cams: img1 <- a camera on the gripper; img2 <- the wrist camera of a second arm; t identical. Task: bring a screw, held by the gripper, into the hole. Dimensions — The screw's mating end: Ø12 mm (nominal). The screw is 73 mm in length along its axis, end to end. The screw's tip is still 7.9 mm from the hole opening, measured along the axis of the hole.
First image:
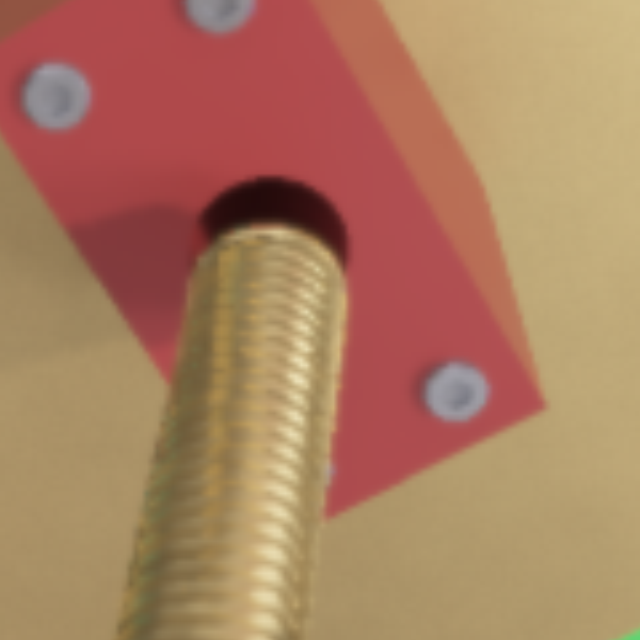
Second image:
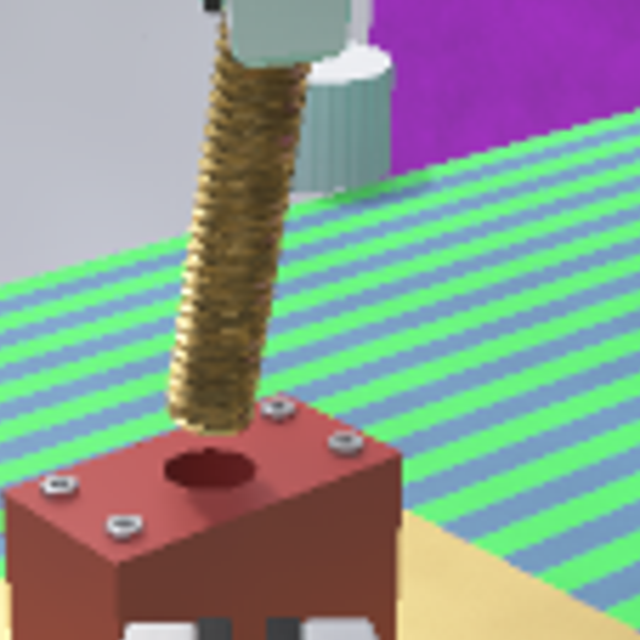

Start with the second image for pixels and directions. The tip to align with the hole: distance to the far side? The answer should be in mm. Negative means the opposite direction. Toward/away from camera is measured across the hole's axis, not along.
0.1
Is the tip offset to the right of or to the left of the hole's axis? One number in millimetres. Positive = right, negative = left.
-0.1
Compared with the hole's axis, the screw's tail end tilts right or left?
Right
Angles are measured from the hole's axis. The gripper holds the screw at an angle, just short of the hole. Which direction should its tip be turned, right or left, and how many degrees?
Right, 8.0 degrees
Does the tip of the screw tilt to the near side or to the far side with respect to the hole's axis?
Far side
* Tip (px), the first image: [269, 292]
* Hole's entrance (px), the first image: [268, 252]
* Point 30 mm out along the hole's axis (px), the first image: [277, 427]
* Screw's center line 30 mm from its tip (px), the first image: [229, 532]
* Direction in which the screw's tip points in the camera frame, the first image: [0.14, -0.62, 0.77]
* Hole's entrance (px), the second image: [210, 469]
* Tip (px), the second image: [208, 415]
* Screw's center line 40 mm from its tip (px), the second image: [252, 129]
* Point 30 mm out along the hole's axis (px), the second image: [207, 255]
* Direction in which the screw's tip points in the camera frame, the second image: [-0.13, 0.83, 0.54]
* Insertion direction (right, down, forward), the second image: [0.01, 0.88, 0.47]
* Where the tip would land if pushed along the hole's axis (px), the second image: [209, 469]
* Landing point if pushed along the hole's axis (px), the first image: [267, 251]
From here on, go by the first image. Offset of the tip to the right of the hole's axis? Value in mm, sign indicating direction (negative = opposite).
-0.1
